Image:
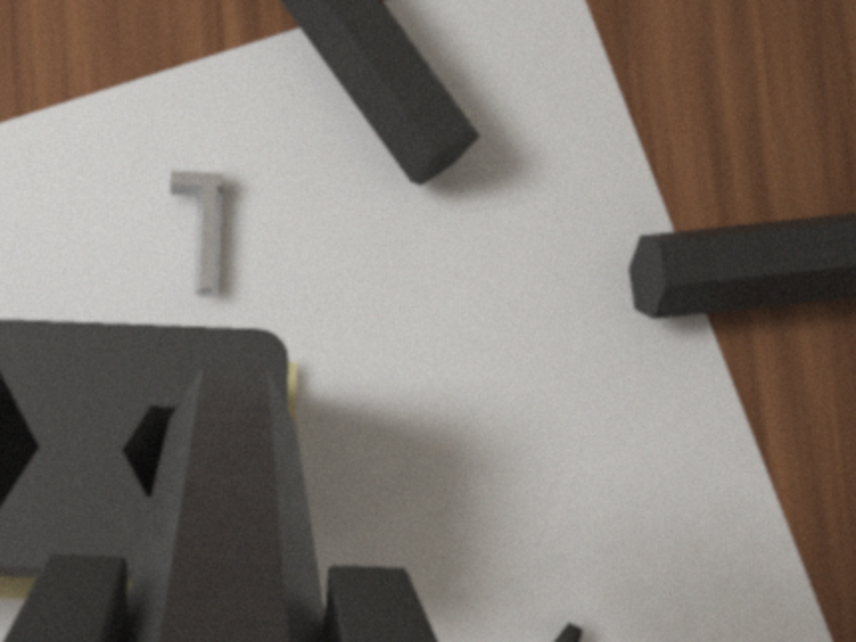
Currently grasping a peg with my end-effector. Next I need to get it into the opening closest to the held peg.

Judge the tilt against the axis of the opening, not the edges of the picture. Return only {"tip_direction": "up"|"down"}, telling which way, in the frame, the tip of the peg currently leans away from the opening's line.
{"tip_direction": "up"}
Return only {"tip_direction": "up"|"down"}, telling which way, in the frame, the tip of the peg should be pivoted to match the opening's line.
{"tip_direction": "down"}
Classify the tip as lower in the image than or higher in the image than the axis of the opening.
Lower
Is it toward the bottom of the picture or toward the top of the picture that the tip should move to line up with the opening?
Up
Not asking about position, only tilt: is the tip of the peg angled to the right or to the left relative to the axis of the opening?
Right
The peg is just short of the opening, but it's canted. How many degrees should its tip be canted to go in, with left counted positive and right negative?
+2°
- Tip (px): (232, 421)
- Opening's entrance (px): (175, 452)
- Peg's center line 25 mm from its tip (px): (231, 459)
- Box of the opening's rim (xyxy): [125, 405, 225, 498]
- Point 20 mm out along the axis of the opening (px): (172, 437)
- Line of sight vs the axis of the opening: 10 degrees
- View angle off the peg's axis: 16 degrees
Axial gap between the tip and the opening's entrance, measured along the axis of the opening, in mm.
Hard to tell from nearly end-on: about 40 to 68 mm. A look from the side would settle it.
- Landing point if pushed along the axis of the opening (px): (228, 457)
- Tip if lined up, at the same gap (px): (168, 415)
